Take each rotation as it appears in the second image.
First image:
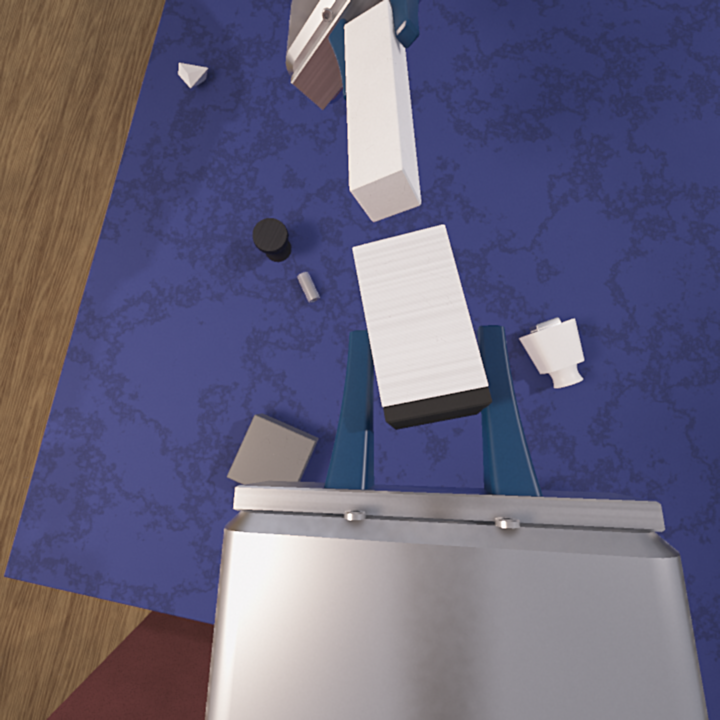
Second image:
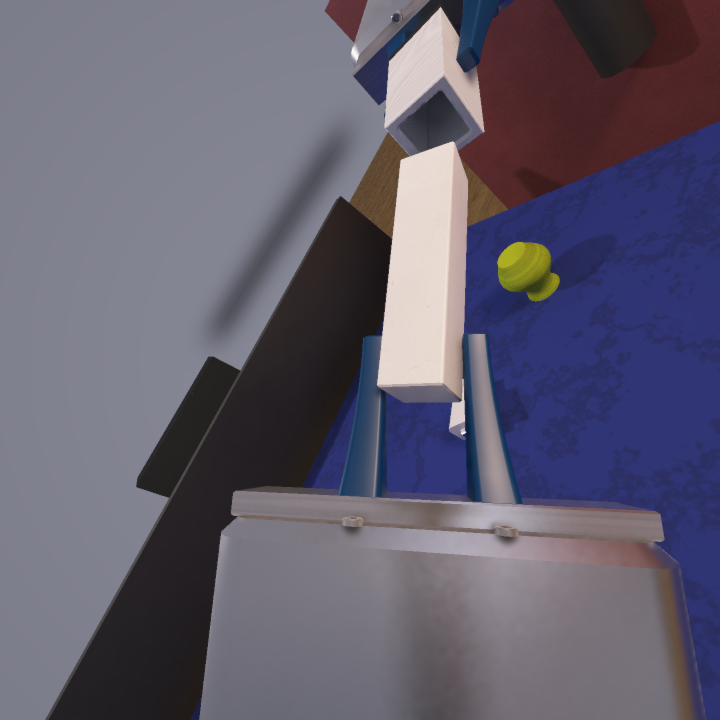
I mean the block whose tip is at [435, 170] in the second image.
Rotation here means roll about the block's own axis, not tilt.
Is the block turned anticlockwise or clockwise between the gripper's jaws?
anticlockwise
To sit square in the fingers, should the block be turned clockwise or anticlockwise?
clockwise
